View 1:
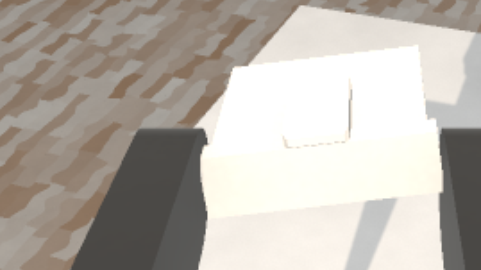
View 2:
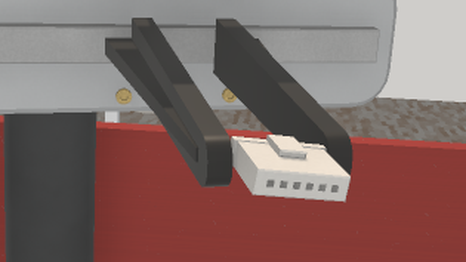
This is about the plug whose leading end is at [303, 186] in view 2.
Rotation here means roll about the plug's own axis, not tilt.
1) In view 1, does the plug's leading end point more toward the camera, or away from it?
away
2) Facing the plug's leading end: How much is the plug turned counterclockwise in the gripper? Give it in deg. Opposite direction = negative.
-7
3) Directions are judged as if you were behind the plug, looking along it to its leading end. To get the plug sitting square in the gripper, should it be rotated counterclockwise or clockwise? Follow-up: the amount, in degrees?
clockwise, 7°
